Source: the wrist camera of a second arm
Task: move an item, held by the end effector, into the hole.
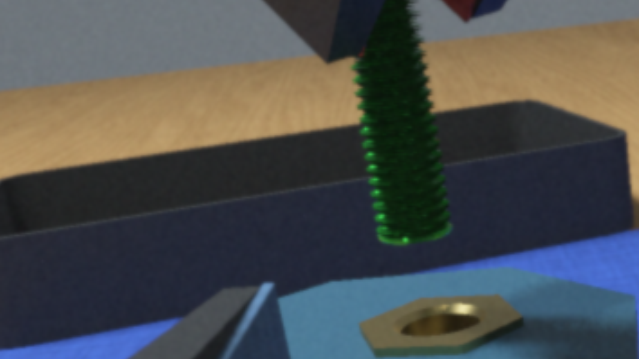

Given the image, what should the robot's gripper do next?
Move the item 1.4 mm right and 1.0 mm toward the camera. Then slide it straight in.
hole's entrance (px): (439, 319)
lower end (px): (415, 234)
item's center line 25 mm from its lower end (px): (385, 38)
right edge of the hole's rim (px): (479, 313)
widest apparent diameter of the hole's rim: 80 px
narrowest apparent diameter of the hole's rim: 25 px
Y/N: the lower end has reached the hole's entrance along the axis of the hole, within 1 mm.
no
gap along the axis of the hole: 11.7 mm
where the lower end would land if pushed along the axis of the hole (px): (429, 319)
